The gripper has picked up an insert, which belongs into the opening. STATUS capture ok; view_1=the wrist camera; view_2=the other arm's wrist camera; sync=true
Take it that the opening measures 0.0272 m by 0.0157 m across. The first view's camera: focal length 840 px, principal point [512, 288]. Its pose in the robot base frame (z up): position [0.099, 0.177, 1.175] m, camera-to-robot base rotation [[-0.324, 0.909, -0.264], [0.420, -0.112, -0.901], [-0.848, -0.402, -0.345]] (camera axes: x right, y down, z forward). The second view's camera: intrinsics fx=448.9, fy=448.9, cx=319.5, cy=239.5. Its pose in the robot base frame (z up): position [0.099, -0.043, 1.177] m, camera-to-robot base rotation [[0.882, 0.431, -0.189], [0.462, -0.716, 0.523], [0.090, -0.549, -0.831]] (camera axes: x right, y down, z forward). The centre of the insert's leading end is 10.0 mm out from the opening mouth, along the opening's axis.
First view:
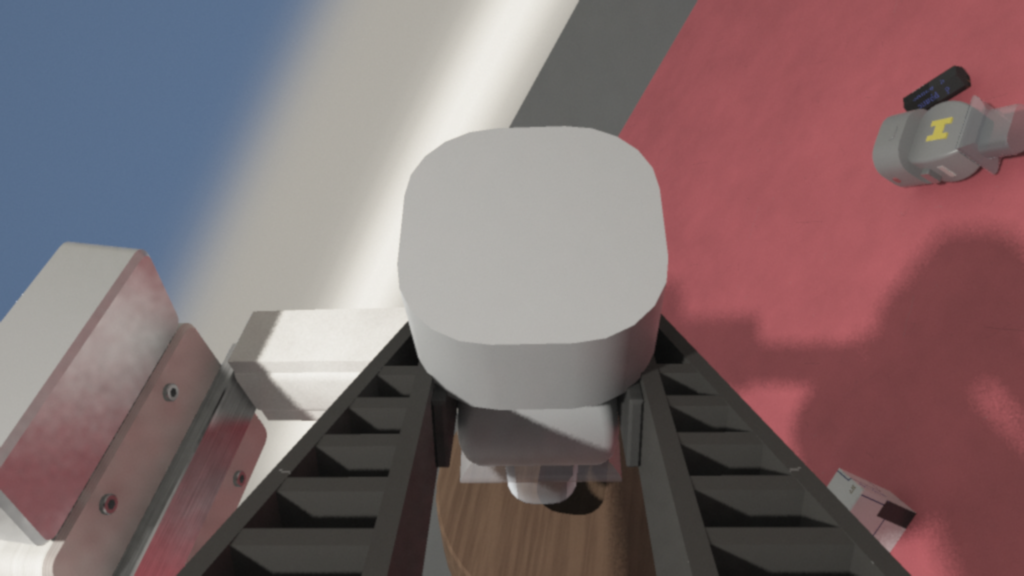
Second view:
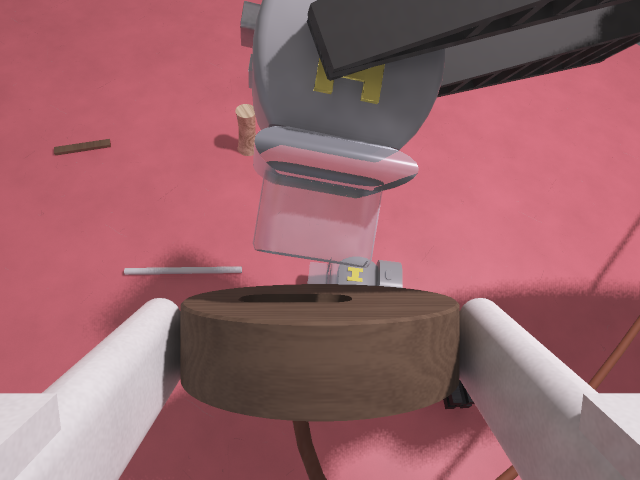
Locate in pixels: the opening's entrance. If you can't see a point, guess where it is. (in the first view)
[574, 462]
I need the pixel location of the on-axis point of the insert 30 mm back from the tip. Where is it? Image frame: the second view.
[331, 127]
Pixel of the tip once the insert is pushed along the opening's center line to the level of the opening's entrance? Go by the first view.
[541, 472]
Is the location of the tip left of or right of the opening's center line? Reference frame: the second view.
right
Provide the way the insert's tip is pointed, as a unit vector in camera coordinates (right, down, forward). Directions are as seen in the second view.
[-0.16, 0.99, 0.00]
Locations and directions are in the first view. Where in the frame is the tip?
[541, 448]
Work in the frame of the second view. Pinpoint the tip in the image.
[310, 258]
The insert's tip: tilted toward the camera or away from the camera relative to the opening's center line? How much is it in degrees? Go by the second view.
0.0 degrees
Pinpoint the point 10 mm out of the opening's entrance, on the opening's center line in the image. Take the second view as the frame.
[295, 256]
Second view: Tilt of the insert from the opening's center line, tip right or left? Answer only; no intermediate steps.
left
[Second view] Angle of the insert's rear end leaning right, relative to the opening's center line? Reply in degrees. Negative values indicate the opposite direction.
9.1
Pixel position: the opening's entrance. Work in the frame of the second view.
[295, 298]
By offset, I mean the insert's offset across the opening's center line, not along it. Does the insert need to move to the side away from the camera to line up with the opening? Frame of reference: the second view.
Yes
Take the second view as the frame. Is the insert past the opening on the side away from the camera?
No
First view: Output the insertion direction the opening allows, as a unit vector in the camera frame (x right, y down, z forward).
[0.03, 0.69, 0.72]
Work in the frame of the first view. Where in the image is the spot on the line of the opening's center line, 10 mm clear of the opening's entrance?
[575, 438]
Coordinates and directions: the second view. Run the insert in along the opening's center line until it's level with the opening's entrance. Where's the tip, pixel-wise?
[310, 302]
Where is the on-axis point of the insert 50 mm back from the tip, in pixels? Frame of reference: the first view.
[536, 330]
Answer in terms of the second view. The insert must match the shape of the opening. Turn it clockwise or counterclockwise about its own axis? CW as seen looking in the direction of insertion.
clockwise
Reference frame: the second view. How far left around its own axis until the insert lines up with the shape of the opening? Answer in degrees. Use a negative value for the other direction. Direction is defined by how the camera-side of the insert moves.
9.0
